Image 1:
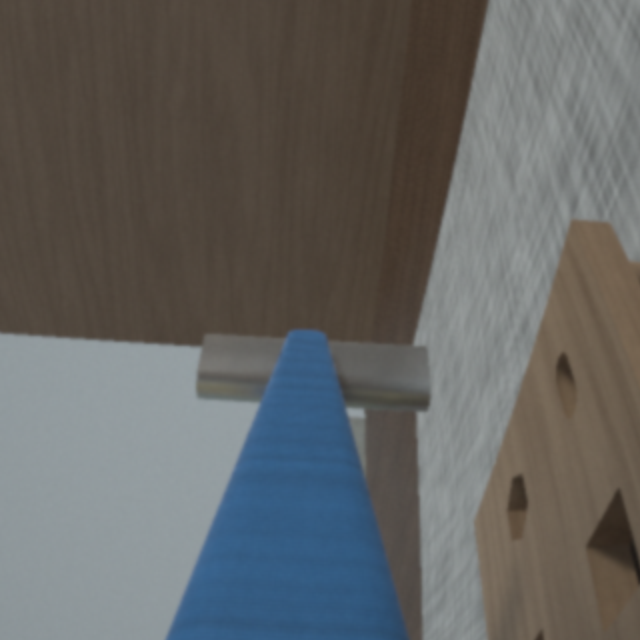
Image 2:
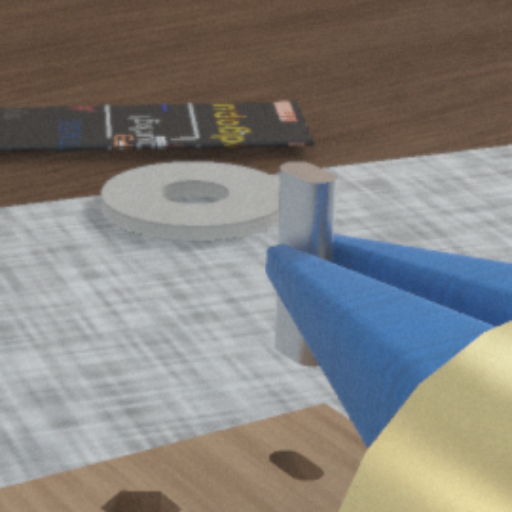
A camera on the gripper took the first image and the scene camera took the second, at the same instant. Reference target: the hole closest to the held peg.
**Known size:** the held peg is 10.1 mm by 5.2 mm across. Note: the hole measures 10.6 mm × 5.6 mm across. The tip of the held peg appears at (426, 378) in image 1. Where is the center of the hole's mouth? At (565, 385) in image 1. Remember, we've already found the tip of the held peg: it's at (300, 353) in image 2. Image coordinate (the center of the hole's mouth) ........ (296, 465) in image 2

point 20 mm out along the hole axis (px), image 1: (422, 378)
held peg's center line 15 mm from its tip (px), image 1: (312, 372)
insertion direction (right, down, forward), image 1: [1.00, 0.06, 0.01]
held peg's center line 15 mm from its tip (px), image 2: (304, 263)
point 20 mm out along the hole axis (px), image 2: (300, 350)
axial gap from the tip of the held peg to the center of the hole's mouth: 19.5 mm
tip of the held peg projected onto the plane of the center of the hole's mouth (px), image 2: (296, 465)
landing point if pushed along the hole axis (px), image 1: (565, 384)

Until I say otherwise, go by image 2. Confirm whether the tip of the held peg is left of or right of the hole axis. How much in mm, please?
0.0 mm

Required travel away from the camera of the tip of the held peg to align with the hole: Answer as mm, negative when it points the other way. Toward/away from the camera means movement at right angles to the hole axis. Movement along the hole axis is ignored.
0.0

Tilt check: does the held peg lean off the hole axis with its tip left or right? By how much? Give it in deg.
0°

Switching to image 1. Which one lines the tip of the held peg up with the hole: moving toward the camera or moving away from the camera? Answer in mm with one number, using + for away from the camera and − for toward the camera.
0.0
